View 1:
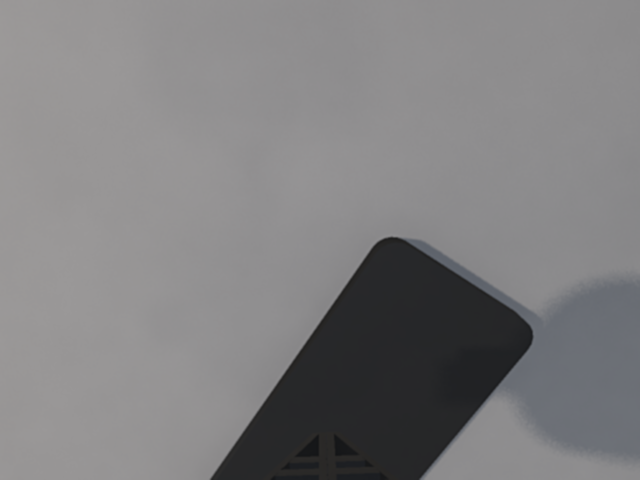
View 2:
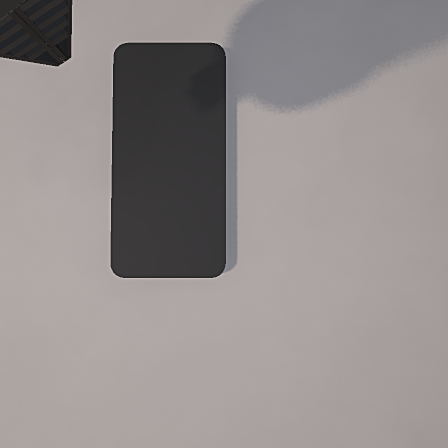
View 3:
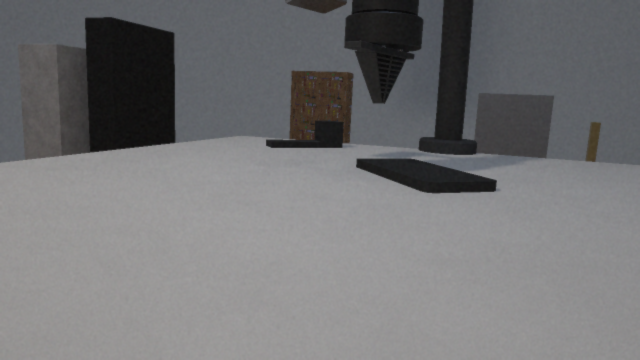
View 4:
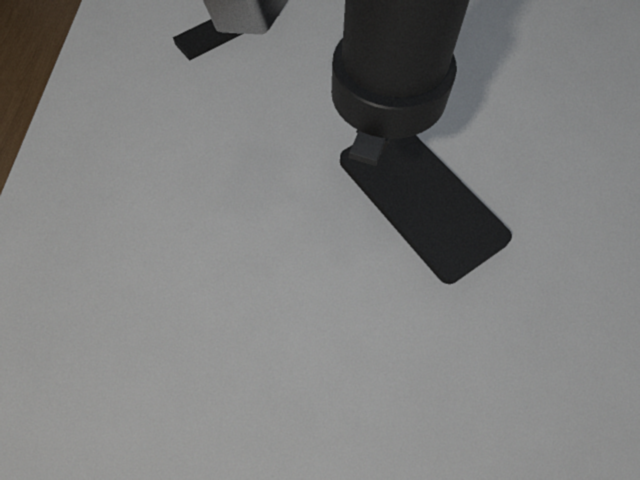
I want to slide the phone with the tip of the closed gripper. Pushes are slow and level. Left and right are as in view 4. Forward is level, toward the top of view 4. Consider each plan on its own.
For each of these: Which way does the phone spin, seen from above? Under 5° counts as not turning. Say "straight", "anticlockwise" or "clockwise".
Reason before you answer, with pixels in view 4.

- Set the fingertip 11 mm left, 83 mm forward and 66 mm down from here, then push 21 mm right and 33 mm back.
Center of mass: (421, 196)
Path: (355, 119) to (378, 147)
Looking along the push, its line passes 1 mm right of the center of mass.
That leaves almost no lever to turn it.
Answer: straight

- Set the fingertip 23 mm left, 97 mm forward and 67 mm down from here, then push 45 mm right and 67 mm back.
Center of mass: (421, 196)
Path: (342, 108) to (393, 165)
The line of the push goes through the center of mass.
That leaves almost no lever to turn it.
Answer: straight

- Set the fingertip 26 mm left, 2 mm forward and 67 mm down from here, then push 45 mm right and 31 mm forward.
Center of mass: (421, 196)
Path: (341, 191) to (390, 162)
Looking along the push, its line passes 44 mm left of the center of mass.
Pushing on the left turns it clockwise.
Answer: clockwise
